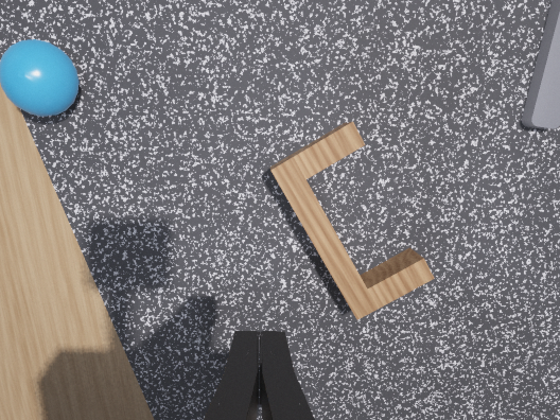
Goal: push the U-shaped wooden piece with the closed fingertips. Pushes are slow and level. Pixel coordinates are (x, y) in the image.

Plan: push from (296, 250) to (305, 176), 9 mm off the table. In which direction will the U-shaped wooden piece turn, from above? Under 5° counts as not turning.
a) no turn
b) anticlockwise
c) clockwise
c
